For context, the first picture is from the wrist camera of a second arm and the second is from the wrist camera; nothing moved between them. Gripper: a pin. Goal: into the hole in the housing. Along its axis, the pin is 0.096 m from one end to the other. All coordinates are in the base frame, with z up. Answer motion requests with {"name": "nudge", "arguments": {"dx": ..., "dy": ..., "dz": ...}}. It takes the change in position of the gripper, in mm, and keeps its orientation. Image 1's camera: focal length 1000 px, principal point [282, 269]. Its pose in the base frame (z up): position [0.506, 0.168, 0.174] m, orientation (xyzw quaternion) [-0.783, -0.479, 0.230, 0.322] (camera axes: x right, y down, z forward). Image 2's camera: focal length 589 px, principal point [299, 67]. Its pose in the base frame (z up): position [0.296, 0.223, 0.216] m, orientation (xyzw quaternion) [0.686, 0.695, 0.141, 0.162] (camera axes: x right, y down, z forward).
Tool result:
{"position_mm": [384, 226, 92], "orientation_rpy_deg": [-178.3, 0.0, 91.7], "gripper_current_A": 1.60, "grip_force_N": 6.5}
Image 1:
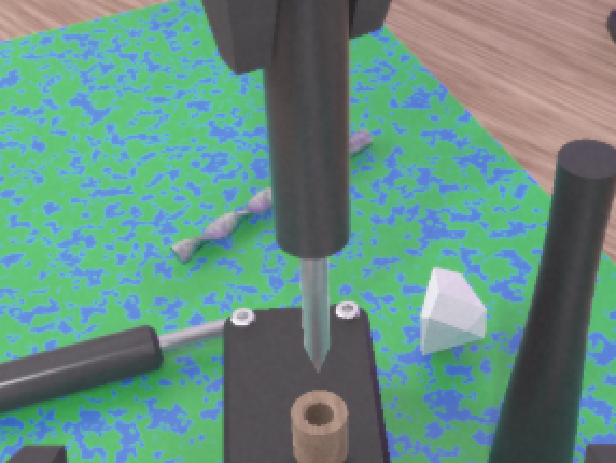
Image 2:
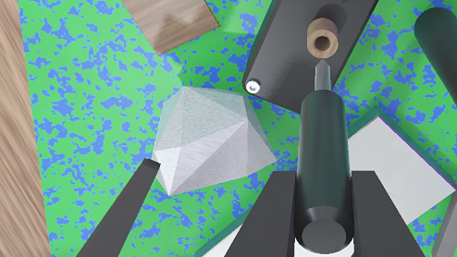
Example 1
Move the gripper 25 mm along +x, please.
{"name": "nudge", "arguments": {"dx": 25, "dy": 0, "dz": 0}}
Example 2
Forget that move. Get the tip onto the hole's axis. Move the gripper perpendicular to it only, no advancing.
{"name": "nudge", "arguments": {"dx": 0, "dy": 0, "dz": 0}}
